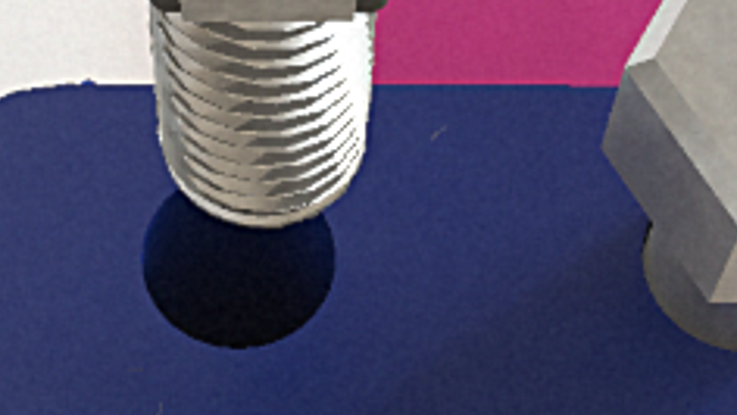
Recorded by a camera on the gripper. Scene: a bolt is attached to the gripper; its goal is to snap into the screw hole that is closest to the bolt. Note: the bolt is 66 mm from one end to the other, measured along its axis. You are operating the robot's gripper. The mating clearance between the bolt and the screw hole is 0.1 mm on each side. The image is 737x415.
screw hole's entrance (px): x=238, y=257
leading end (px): x=262, y=137
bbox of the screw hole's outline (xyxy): [141, 169, 335, 348]
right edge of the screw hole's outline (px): x=335, y=256
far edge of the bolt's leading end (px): x=261, y=50
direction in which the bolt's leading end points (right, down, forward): [0.02, 0.48, 0.88]
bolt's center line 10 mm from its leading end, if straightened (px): x=262, y=58
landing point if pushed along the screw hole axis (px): x=262, y=244
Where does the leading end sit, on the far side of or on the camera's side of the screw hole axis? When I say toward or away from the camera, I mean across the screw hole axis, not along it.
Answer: far side
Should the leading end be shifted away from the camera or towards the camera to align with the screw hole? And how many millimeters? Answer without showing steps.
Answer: 1 mm towards
